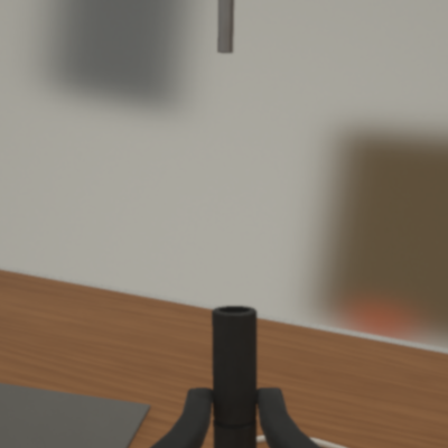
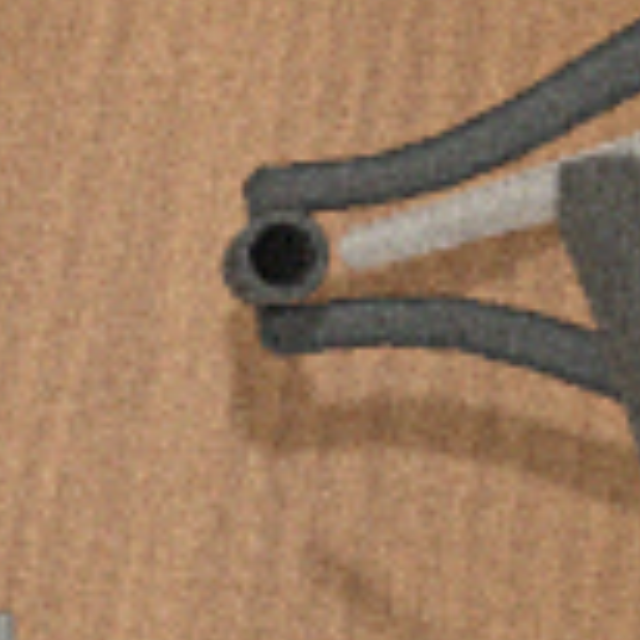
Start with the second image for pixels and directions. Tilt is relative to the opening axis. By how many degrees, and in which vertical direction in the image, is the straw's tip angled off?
3° down
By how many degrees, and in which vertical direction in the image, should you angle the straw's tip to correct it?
3° up
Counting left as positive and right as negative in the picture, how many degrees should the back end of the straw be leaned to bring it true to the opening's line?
11°
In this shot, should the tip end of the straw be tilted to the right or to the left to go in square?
It should be tilted to the right.
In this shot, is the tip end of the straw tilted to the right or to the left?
It's tilted to the left.
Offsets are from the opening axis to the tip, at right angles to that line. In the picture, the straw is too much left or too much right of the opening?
Too much right
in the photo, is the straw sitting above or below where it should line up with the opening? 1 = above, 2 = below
2
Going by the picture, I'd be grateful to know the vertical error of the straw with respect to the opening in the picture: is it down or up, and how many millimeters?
Down, 1.6 mm
